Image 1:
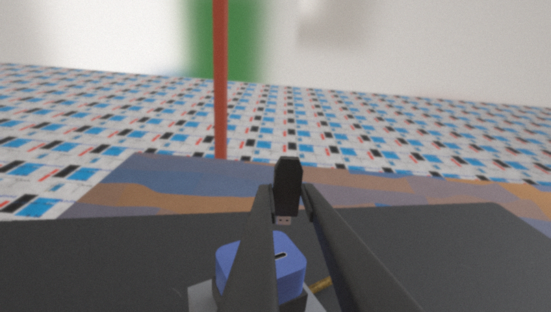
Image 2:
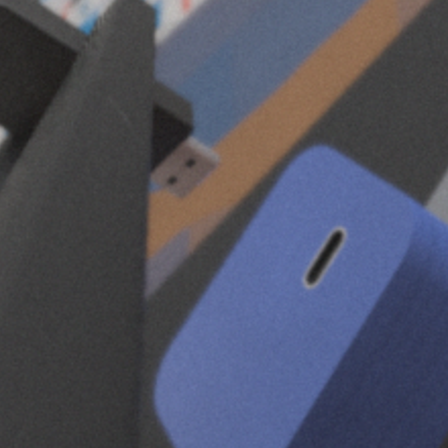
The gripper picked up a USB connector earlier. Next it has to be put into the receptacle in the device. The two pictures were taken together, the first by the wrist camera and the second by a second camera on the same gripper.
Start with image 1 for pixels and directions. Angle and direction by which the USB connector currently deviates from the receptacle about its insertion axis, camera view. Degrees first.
26° clockwise
